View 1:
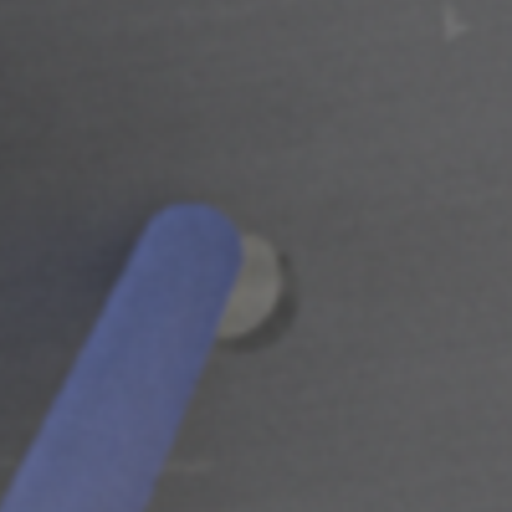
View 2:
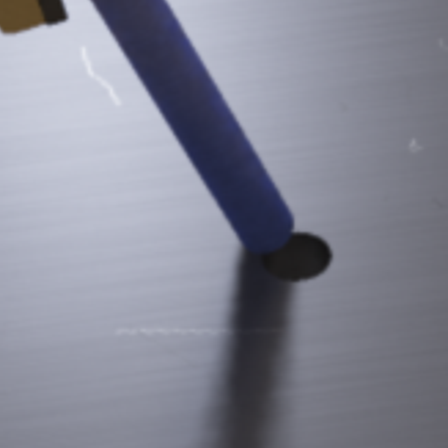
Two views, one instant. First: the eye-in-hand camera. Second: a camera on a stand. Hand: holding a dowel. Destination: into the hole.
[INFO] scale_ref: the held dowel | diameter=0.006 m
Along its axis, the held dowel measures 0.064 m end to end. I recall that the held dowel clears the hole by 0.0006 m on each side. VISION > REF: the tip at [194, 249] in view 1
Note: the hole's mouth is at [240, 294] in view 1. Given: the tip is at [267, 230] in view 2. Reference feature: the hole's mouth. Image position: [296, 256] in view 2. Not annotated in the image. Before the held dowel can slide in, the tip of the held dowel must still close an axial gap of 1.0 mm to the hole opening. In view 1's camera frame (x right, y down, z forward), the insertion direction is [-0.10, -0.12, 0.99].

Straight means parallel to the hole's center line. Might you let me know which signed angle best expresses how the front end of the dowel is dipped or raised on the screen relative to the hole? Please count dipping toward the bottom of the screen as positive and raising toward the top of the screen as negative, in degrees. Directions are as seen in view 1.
-14.1°

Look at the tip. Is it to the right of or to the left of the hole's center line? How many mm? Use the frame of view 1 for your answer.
left, 2.9 mm

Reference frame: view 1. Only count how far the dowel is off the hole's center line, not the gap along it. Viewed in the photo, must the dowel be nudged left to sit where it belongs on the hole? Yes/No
No

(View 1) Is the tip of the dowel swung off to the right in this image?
Yes.

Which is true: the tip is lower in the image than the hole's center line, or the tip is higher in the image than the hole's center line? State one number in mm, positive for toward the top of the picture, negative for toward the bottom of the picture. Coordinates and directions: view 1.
2.8

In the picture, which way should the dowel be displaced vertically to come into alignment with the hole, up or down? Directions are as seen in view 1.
Down

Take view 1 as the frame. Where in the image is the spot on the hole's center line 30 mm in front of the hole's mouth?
[325, 368]

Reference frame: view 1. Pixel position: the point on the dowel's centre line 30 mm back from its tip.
[95, 462]

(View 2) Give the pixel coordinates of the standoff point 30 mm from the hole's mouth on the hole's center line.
[287, 29]

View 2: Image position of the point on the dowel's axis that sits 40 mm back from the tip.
[136, 13]

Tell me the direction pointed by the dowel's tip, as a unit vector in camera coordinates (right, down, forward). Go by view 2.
[0.30, 0.51, 0.80]

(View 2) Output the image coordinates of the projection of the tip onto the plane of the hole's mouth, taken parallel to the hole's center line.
[268, 237]

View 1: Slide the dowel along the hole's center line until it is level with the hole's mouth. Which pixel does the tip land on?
[192, 247]

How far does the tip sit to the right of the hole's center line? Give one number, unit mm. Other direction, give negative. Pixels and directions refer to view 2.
-2.8
